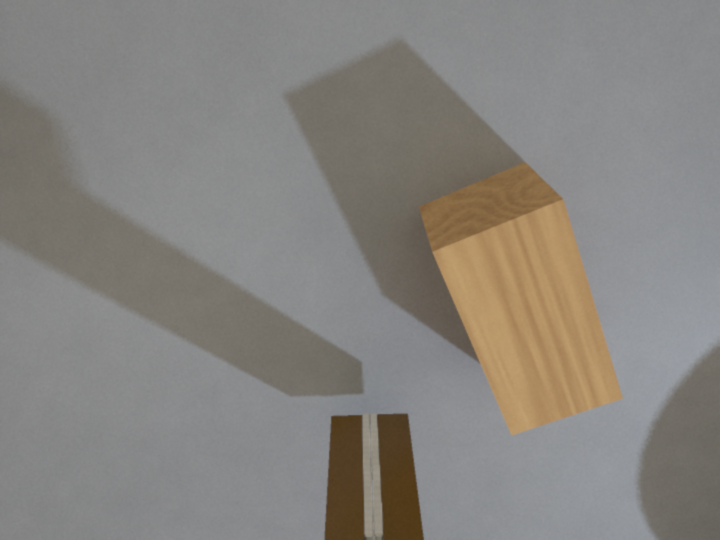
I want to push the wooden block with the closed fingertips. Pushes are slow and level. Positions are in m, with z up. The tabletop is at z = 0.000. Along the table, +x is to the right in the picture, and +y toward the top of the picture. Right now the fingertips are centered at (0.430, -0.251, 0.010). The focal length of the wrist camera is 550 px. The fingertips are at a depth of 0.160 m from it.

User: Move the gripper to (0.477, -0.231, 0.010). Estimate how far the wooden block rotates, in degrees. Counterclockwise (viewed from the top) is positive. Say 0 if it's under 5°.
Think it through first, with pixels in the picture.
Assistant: The push goes from (370, 428) to (541, 372).
In the picture, it goes mostly right.
The center of mass is at (518, 300). Projected to the push's height, it's at (514, 293).
The push's line passes below the center of mass.
Pushing right, below the center of mass, turns it counterclockwise.
Answer: 34

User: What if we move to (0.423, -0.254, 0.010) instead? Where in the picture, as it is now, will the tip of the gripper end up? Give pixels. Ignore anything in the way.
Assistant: (348, 437)
